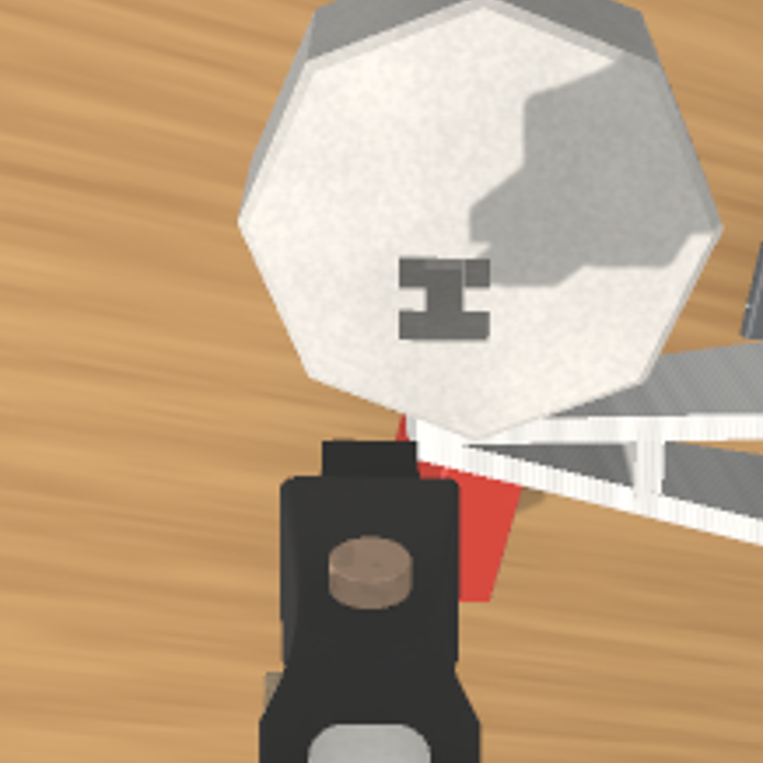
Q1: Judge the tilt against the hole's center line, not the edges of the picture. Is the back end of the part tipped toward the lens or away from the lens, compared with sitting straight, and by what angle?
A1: Toward the lens, 2°
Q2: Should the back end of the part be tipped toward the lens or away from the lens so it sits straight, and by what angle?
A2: Away from the lens, 2°
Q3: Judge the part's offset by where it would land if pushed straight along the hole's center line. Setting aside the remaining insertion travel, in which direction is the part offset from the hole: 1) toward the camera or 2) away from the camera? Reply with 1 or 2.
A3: 2
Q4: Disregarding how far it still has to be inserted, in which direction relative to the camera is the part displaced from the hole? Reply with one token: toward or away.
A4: away
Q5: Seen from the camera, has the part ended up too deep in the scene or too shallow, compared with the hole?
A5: Too deep
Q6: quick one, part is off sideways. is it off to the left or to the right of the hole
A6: to the left
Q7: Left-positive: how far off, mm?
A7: 6.0 mm
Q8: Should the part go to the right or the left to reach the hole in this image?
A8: The right
